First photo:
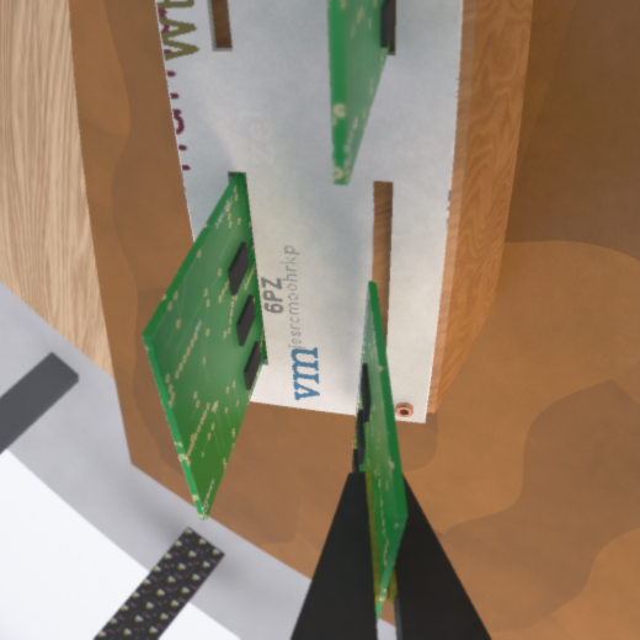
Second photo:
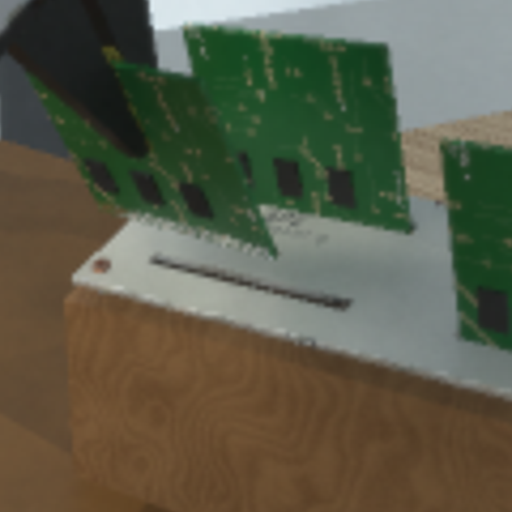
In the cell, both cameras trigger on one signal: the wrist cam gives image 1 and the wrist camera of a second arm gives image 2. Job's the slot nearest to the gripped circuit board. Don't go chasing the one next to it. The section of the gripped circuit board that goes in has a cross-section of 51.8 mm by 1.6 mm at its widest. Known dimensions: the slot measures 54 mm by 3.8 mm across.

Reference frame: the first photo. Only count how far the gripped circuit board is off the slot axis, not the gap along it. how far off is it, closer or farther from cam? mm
farther, 16.4 mm

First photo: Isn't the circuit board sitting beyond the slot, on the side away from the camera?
Yes

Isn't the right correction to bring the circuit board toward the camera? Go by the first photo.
Yes

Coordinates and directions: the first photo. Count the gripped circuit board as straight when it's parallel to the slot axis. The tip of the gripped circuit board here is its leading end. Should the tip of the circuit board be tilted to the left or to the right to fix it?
The tip should be tilted to the right.

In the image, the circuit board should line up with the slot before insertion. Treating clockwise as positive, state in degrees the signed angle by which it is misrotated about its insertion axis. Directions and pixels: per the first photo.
+3°
